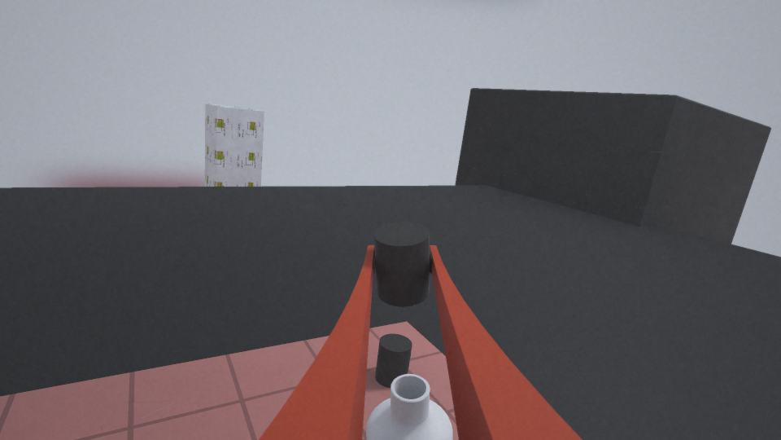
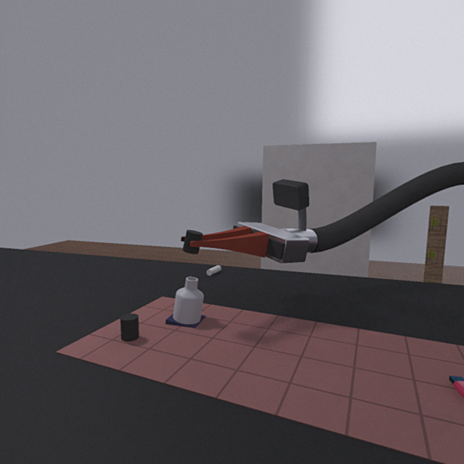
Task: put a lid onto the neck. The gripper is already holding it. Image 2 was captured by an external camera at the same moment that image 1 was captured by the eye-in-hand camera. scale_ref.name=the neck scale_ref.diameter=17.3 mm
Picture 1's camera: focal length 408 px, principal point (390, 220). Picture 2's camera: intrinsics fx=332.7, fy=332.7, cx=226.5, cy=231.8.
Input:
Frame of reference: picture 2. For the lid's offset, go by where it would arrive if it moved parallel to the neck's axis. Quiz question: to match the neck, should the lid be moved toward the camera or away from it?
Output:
Away from it
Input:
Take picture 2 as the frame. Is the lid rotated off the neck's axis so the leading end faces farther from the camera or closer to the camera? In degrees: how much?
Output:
closer, 1°
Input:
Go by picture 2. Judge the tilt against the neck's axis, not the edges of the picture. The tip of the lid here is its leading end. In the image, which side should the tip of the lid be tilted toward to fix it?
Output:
Right
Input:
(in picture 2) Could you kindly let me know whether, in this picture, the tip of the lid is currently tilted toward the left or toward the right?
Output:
The tip is tilted toward the left.
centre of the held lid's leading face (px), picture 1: (403, 291)
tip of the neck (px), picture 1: (410, 387)
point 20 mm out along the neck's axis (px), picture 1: (410, 349)
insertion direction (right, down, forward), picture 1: [0.00, 0.94, 0.34]
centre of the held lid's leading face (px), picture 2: (190, 251)
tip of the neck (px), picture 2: (192, 278)
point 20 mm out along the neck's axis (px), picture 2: (194, 265)
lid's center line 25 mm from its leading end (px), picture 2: (194, 234)
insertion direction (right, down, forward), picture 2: [-0.15, 0.97, 0.18]
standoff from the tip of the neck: 41 mm
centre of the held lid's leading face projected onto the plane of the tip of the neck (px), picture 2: (186, 280)
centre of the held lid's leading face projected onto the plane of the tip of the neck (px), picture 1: (402, 369)
